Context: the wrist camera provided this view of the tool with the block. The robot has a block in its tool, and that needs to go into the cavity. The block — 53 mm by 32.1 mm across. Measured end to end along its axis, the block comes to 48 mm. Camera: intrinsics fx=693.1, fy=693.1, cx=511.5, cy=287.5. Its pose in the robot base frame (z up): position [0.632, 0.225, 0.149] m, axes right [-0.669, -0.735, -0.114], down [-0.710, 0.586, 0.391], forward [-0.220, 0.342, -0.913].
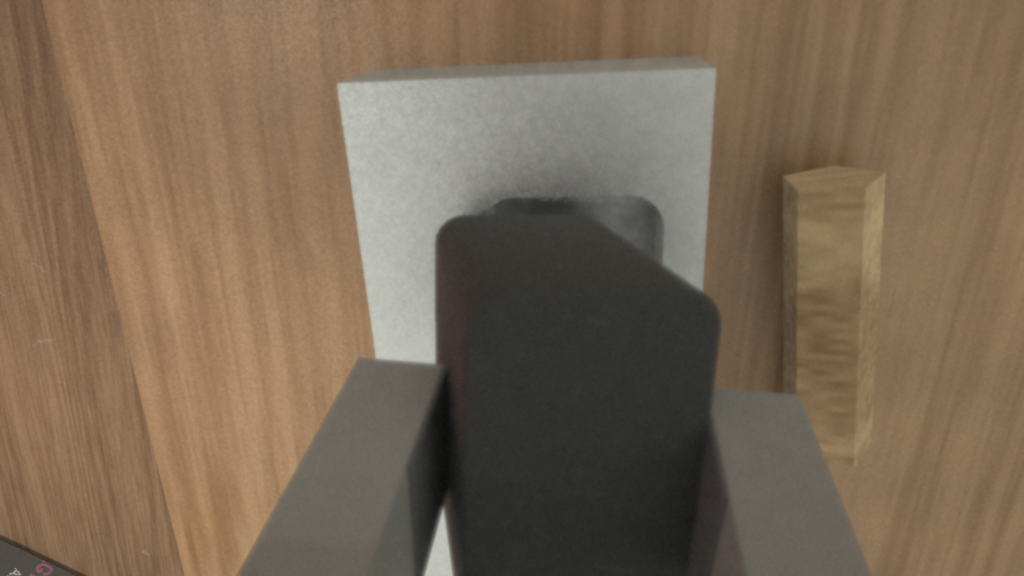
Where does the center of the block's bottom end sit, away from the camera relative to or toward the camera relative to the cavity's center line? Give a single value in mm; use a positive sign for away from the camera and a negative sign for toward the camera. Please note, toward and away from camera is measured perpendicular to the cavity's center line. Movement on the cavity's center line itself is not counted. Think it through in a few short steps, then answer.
Leading end at (518, 349), cavity at (573, 330)
Gap along the axis ≈ 7.0 mm
Pushed straight in, it lands at (522, 333)
Its miss has a component of 10.8 px away from the camera
Scale that way ≈ 4.44 px/mm
Offset = 10.8 / 4.44 = 2.4 mm
Answer: 2.4
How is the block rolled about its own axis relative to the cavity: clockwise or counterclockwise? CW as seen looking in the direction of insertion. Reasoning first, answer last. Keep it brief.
Across its leading end, its midline runs from (437, 353) to (596, 346)
Matched to the cavity, that would run from (437, 359) to (596, 340)
So it's rolled about 5° clockwise
Answer: clockwise
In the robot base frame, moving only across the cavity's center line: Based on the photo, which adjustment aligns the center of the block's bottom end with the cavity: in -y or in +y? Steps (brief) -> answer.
Move right ≈ 10.1 mm, along [-0.75, -0.66, 0.00]
Move away from the camera ≈ -2.4 mm, along [-0.66, 0.75, 0.00]
y: 10.1 × -0.66 + -2.4 × 0.75 = -8.5 mm
Answer: -y
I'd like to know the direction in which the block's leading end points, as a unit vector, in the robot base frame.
[0.12, 0.28, -0.95]
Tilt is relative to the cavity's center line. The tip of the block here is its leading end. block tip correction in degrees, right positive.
16
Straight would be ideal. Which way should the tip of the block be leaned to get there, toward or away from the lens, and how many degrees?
Toward the lens, 8°
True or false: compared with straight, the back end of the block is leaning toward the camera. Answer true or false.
true
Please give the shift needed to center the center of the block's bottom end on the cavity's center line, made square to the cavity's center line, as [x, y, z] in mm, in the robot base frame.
[-6.0, -8.5, 0.0]
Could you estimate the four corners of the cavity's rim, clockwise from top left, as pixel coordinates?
(480, 198), (665, 195), (656, 446), (497, 442)
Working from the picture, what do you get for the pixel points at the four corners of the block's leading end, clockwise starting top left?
(436, 217), (605, 215), (588, 463), (438, 474)
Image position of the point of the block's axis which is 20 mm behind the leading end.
(540, 394)
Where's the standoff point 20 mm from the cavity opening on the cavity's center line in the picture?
(569, 381)
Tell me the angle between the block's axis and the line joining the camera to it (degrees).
25
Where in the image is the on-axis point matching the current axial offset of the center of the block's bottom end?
(572, 346)
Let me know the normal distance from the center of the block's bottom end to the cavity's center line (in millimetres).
10.4
